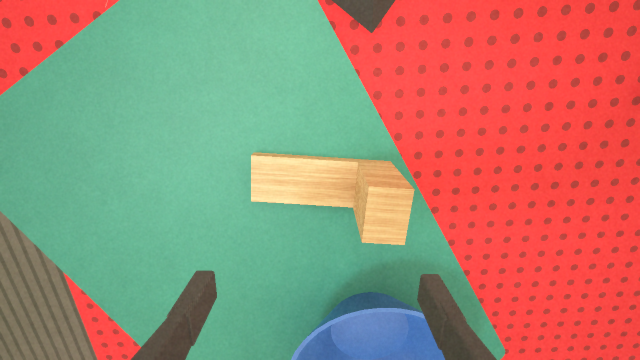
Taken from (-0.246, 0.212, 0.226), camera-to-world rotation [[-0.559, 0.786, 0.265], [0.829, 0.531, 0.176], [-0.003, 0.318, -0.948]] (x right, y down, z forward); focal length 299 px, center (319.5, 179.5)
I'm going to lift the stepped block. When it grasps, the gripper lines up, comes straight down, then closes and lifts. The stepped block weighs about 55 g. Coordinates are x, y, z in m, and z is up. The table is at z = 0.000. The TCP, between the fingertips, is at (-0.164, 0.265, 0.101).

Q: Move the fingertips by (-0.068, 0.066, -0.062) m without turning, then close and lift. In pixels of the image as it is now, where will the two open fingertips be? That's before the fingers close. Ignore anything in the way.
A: (381, 201) and (530, 203)

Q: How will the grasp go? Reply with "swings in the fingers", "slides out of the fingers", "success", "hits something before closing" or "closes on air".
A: hits something before closing

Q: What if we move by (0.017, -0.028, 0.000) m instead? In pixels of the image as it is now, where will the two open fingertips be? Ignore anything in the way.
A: (149, 280) and (352, 283)

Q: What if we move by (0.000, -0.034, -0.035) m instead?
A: (185, 218) and (356, 221)
